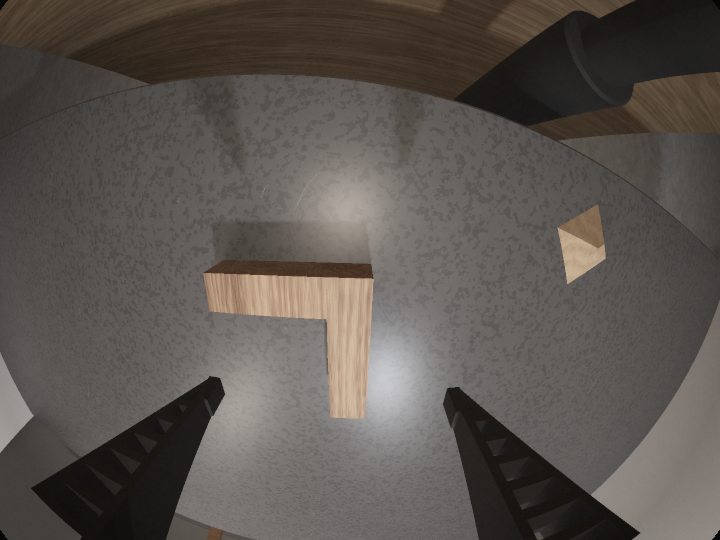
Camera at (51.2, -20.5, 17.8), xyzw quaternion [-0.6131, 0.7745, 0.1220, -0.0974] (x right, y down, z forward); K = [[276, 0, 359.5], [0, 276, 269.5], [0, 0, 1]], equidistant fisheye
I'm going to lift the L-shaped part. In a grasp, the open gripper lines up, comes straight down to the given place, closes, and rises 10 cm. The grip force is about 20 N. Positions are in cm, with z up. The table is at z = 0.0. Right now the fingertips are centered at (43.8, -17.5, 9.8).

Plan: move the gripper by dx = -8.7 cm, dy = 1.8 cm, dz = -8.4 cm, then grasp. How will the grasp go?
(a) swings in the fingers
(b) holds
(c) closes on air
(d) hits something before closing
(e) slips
b
